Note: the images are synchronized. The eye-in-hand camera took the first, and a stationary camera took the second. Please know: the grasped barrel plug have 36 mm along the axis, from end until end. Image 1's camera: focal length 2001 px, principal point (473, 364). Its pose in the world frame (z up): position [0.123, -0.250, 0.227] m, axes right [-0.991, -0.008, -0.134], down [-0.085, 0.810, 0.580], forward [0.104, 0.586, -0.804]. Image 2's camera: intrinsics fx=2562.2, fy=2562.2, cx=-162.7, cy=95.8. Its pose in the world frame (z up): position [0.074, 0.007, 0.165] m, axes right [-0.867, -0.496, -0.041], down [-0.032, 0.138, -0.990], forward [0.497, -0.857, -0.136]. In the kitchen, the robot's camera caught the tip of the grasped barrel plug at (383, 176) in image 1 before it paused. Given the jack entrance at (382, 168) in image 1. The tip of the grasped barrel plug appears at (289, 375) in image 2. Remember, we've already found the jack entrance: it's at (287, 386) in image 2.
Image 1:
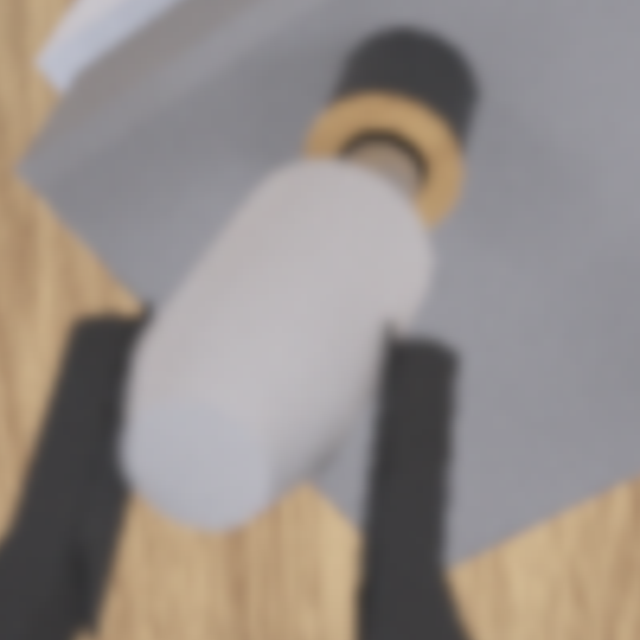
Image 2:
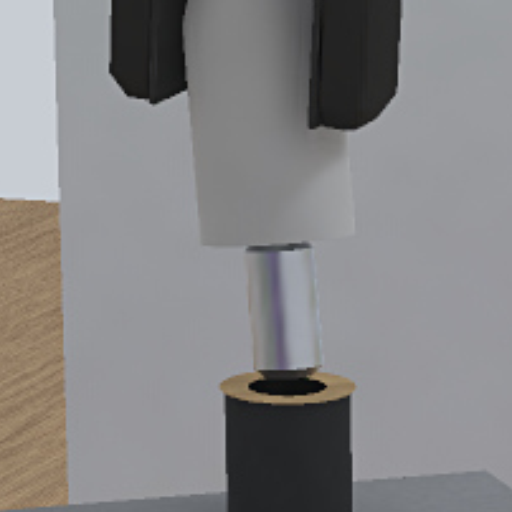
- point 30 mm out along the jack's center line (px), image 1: (288, 444)
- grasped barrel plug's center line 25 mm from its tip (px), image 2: (262, 63)
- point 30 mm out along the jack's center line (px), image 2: (280, 13)
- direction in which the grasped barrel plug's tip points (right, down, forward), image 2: [0.09, 1.00, 0.01]
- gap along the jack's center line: 0.9 mm
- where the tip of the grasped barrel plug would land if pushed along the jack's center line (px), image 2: (289, 387)
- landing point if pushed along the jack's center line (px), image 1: (385, 169)
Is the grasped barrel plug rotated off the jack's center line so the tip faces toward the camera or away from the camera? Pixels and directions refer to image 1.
away
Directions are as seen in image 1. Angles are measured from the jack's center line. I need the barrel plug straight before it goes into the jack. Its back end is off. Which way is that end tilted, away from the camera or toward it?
Toward the camera.
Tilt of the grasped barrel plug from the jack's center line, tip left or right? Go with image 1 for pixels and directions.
right
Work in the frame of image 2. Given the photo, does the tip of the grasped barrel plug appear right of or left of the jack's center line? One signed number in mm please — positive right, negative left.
0.2
